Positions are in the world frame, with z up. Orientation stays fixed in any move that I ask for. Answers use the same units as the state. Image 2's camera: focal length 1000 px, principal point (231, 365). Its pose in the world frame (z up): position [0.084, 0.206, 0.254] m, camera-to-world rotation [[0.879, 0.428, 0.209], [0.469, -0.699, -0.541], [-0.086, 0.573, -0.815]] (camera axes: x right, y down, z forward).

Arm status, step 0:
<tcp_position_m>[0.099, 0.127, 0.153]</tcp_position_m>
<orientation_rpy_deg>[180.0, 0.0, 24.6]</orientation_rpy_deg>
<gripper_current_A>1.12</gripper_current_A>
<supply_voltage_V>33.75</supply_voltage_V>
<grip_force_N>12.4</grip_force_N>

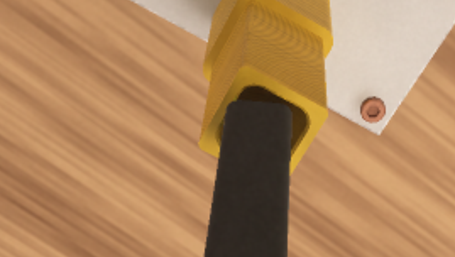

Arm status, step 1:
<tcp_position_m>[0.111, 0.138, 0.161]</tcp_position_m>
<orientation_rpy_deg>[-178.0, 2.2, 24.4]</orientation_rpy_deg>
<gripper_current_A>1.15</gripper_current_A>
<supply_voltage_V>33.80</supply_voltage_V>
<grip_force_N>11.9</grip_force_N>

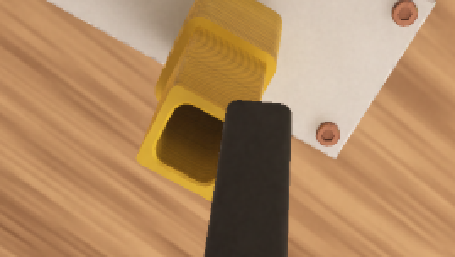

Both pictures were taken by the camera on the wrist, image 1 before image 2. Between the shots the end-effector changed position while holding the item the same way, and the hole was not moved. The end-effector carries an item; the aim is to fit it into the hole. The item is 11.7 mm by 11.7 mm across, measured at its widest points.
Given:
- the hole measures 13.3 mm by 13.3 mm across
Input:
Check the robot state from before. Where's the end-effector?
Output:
[0.111, 0.138, 0.161]
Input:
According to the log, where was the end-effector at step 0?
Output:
[0.099, 0.127, 0.153]
